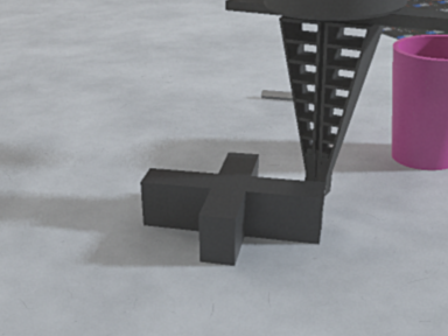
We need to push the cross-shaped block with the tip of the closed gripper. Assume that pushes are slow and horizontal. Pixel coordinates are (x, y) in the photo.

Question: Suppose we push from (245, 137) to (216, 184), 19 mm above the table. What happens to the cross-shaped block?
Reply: It slides, and turns counterclockwise by about 10° (seen from above).
